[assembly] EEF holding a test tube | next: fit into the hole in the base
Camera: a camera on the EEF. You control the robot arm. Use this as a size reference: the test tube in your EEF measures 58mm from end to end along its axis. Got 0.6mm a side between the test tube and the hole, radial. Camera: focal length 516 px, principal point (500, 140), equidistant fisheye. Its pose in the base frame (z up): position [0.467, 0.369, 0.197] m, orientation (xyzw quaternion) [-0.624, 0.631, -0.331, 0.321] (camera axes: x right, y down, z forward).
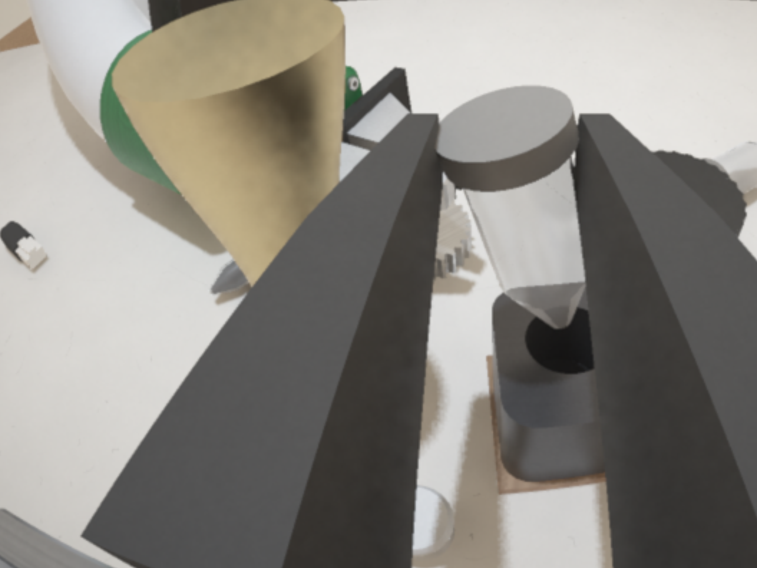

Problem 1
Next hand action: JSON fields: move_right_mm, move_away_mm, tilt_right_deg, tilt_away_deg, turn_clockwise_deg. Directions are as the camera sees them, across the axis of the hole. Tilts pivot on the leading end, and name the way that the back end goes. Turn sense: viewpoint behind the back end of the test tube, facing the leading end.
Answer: {"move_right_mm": 2.8, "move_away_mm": 1.4, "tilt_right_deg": 14, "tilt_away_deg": 3, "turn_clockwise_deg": 0}
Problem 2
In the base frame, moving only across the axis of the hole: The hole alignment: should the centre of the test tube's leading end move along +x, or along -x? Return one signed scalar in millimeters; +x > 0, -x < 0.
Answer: +0.8
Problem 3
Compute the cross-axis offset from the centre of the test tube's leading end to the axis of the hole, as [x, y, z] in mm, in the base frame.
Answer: [0.8, -3.1, 0.0]
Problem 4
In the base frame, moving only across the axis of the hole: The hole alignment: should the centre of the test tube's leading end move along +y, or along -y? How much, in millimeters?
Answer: -y, 3.1 mm
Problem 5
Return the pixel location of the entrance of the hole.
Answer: (568, 338)
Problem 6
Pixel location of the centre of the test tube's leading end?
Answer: (560, 319)
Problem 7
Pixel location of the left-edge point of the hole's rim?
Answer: (525, 332)
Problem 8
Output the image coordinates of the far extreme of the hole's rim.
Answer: (573, 306)
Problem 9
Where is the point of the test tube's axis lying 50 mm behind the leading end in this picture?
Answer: (512, 155)
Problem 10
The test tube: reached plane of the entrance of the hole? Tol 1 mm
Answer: no
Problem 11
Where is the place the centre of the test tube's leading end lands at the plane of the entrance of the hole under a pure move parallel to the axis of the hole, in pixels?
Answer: (557, 341)
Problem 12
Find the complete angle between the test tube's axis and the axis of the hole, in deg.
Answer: 15 degrees
